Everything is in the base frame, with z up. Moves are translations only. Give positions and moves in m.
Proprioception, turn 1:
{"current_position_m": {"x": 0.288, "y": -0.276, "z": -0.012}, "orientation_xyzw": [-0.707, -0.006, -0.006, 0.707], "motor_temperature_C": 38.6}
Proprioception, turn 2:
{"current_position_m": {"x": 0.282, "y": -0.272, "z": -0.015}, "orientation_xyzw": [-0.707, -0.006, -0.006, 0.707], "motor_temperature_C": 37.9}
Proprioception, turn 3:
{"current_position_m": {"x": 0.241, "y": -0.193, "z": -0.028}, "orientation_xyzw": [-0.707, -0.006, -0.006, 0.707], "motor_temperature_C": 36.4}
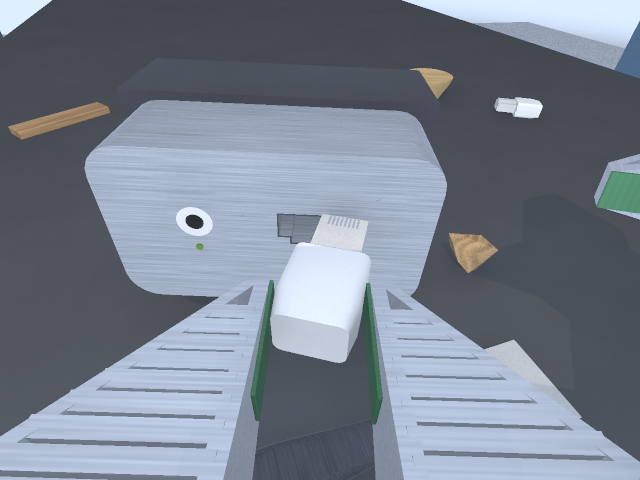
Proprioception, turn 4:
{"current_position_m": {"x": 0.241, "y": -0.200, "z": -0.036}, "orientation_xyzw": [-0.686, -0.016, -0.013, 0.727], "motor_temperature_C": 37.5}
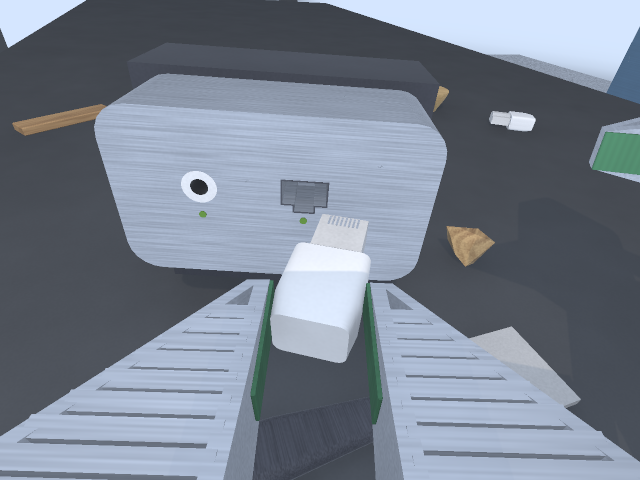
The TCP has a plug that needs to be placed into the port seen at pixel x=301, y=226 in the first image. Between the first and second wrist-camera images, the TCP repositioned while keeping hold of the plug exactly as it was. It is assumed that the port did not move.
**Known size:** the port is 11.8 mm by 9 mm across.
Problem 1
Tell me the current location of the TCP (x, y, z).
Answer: {"x": 0.241, "y": -0.200, "z": -0.036}

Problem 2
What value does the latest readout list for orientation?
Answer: [-0.686, -0.016, -0.013, 0.727]

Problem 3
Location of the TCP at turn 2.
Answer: {"x": 0.282, "y": -0.272, "z": -0.015}
